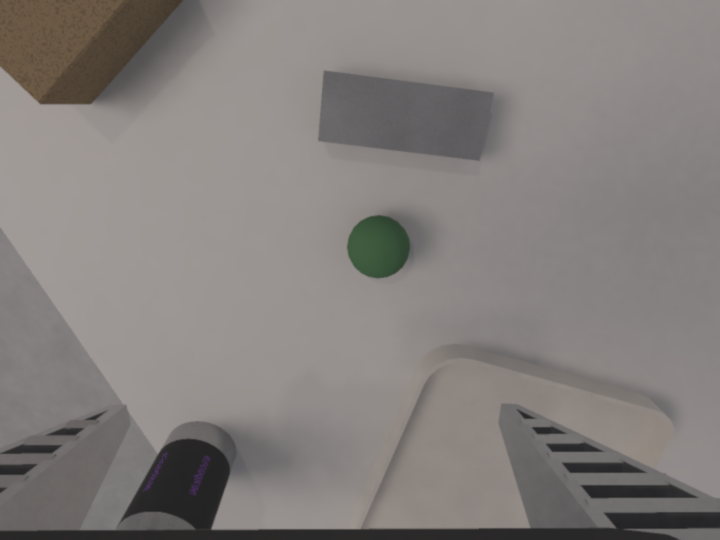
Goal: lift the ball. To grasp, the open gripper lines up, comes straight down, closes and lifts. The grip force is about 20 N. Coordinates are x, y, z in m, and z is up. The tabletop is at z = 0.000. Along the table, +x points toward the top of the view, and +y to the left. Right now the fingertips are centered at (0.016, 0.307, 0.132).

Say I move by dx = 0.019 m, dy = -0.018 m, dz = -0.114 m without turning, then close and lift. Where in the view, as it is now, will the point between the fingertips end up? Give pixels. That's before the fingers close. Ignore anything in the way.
(374, 218)

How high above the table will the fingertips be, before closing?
0.018 m

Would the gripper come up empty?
Yes.

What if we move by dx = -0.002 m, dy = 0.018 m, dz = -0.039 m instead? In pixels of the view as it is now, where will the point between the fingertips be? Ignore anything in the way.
(268, 337)

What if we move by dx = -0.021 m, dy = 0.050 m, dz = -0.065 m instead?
(206, 349)

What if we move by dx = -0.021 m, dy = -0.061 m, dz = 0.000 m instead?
(554, 477)

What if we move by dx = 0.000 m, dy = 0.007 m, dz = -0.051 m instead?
(308, 316)
